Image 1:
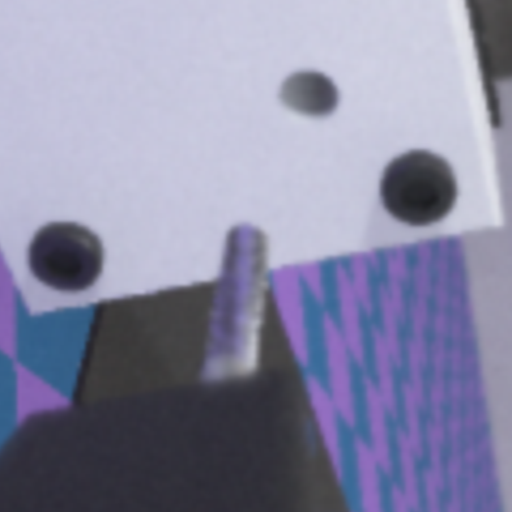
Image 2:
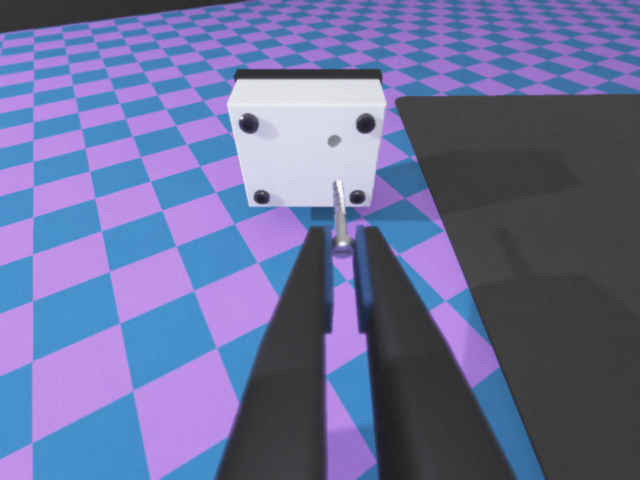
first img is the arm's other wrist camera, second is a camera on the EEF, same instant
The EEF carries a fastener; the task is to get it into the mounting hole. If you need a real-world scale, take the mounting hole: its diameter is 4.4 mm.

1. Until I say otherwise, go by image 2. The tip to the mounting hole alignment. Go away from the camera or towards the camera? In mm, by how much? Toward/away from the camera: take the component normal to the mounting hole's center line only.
Towards, 3.3 mm
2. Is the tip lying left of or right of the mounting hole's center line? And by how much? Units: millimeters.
Right, 0.2 mm
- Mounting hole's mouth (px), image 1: (308, 97)
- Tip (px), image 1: (248, 240)
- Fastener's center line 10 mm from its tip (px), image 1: (232, 340)
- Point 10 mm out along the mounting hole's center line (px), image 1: (302, 168)
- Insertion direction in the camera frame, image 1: [0.00, -0.59, 0.80]
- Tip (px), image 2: (337, 183)
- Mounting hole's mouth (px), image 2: (334, 141)
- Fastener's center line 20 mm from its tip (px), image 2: (341, 236)
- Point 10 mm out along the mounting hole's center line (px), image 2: (335, 160)
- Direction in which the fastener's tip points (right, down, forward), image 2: [-0.01, -0.75, 0.66]
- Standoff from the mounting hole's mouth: 16.8 mm
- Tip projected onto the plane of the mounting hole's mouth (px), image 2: (335, 150)
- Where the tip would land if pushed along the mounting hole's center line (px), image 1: (267, 111)
